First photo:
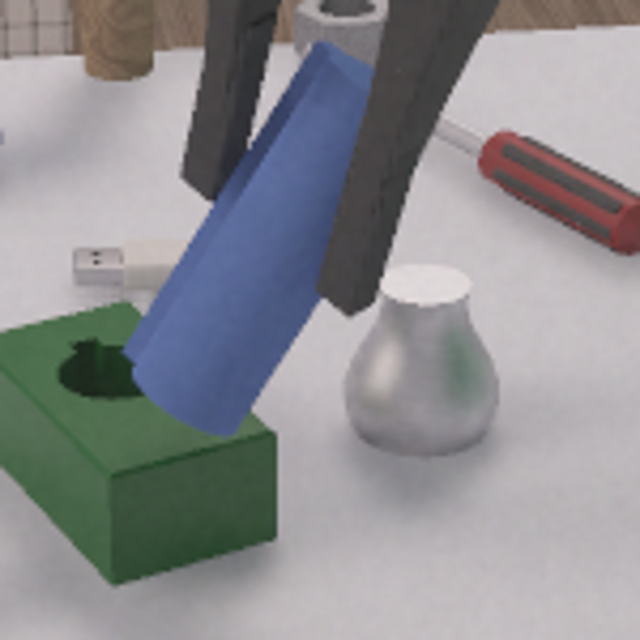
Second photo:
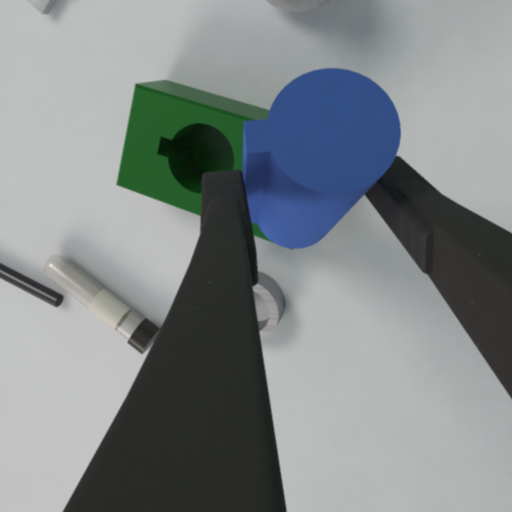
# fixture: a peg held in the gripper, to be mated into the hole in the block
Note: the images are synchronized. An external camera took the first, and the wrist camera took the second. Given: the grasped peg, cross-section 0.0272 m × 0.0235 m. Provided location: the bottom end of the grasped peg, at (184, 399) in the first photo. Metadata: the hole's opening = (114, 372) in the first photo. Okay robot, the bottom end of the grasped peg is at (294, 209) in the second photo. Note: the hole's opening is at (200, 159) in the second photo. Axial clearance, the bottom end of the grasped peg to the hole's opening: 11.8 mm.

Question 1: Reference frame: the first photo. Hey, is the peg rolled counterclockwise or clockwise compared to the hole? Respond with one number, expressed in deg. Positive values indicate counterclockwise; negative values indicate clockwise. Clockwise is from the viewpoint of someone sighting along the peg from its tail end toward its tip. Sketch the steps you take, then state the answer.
Across its tip, its midline runs from (136, 357) to (233, 442)
Matched to the hole, that would run from (155, 360) to (214, 439)
So it's rolled about 24° counterclockwise
So: 24
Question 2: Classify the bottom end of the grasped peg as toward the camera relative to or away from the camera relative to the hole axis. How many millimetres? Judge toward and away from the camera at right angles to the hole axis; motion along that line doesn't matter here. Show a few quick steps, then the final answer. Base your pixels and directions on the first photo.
The first photo: tip at (184, 399), hole at (114, 372)
The second photo: tip at (294, 209), hole at (200, 159)
Let g be the gap along the axis, d the offset away from the first photo's camera, and s the offset to the right in the first photo
s ≈ 14.0 mm
In the first photo it looks -5.7 mm out along the axis: 0.88 g + 0.47 d - 0.01 s = -5.7
In the second photo it looks 25.4 mm across the axis (down is positive): -0.92 d - 0.39 s = 25.4
Solving: g = 11.6 mm, d = -33.5 mm
So: Toward, 33.5 mm
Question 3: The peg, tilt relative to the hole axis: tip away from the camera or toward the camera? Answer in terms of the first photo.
Toward
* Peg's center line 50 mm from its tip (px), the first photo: (320, 187)
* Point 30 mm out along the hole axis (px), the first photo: (109, 240)
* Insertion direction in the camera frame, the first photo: [0.00, 0.87, 0.50]
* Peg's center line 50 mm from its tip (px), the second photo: (316, 163)
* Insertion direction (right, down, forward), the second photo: [0.40, -0.23, 0.89]
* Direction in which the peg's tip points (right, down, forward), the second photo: [0.09, 0.21, 0.97]
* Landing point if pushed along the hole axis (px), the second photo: (303, 200)
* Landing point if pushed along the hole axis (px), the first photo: (185, 451)
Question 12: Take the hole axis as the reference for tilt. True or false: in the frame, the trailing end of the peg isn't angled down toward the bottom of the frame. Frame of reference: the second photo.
True
